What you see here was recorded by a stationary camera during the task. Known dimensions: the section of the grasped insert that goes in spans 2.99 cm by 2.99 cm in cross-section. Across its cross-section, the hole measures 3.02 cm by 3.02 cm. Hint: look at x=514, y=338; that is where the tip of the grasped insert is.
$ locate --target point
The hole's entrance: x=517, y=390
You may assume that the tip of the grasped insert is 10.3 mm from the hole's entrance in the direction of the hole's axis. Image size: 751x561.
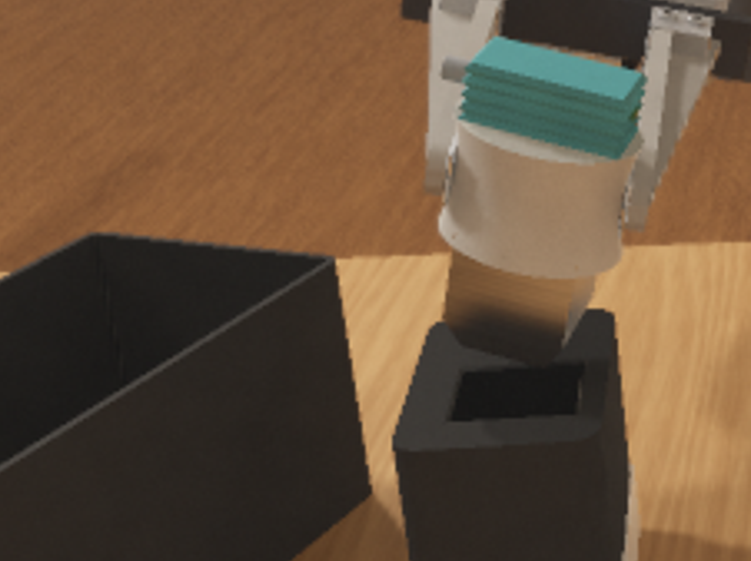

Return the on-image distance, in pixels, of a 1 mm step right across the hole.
4.1
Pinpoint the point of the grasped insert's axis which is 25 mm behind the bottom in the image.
x=529, y=247
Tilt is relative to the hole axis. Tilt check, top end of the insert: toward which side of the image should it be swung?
Left
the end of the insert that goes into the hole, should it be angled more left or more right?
right
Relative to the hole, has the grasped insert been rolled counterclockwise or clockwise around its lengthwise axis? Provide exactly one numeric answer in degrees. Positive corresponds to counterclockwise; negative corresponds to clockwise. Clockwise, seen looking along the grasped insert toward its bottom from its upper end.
-11
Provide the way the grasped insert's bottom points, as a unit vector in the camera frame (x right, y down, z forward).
[-0.17, 0.86, 0.48]
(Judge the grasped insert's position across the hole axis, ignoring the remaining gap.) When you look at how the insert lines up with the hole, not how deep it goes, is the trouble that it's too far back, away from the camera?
Yes
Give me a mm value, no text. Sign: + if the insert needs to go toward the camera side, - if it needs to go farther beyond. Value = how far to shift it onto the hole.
8.2
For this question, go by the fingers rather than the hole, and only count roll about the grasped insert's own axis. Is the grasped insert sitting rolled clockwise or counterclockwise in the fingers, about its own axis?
clockwise
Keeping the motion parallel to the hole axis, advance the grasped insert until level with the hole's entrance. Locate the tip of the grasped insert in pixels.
x=518, y=376
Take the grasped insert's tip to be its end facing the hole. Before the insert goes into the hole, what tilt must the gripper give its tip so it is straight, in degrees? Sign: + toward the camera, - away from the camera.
+7°
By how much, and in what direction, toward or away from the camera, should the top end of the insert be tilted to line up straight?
7° away from the camera
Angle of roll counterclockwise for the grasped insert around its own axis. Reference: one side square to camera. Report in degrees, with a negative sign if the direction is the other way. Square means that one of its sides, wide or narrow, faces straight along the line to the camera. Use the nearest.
-12
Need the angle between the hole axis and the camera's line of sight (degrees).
66
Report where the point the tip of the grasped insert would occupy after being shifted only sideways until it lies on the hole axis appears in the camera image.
x=512, y=351
